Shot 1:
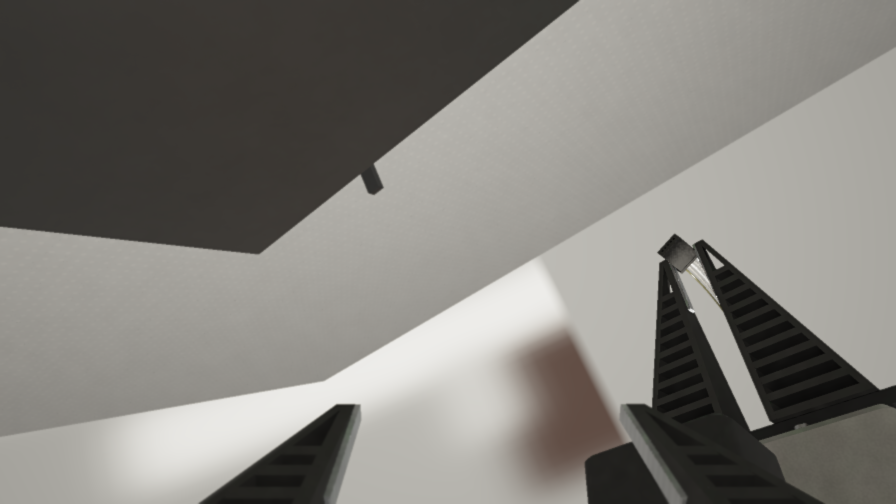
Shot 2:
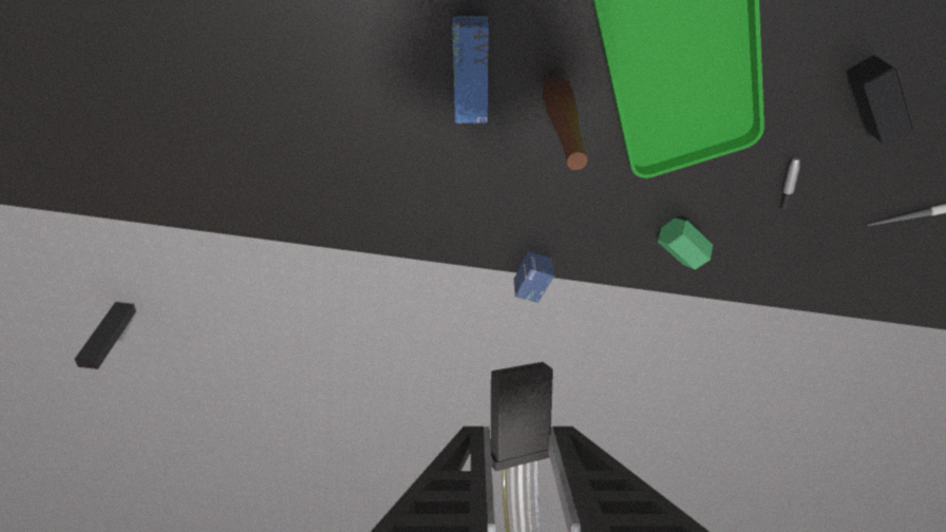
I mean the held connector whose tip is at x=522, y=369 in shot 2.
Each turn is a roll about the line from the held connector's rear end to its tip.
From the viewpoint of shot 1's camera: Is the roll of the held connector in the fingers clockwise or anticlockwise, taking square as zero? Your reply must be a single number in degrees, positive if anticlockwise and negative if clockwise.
23.3
